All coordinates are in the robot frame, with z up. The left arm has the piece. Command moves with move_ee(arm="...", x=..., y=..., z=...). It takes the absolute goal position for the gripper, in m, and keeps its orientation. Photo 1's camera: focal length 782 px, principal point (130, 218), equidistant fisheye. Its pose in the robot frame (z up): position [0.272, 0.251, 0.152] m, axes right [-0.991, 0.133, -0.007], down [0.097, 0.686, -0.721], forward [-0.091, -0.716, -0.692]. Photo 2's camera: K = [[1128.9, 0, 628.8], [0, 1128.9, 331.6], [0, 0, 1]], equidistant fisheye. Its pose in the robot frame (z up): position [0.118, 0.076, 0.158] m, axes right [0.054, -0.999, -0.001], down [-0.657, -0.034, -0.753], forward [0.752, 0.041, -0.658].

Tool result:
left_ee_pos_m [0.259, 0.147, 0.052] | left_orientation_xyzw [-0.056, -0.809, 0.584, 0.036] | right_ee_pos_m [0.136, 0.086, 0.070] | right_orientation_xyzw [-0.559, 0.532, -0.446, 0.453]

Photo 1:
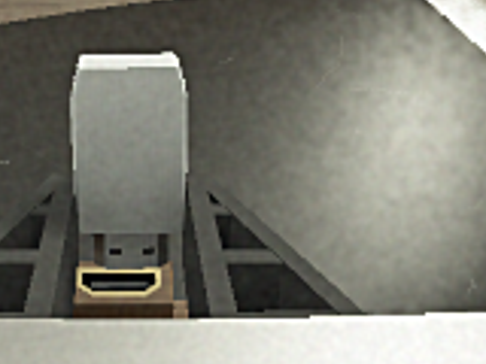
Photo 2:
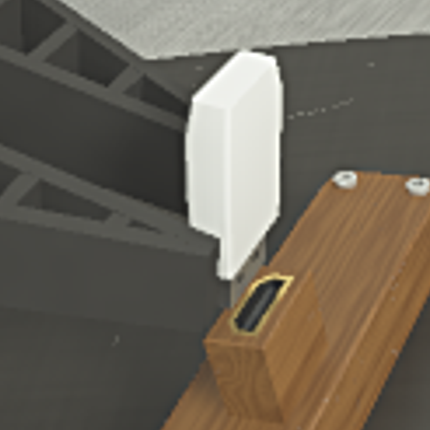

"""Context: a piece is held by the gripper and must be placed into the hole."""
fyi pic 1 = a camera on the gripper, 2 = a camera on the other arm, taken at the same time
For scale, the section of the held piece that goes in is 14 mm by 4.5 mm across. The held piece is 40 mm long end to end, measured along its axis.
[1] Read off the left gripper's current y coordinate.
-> 0.147 m
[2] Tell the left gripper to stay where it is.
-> move_ee(arm="left", x=0.259, y=0.147, z=0.052)
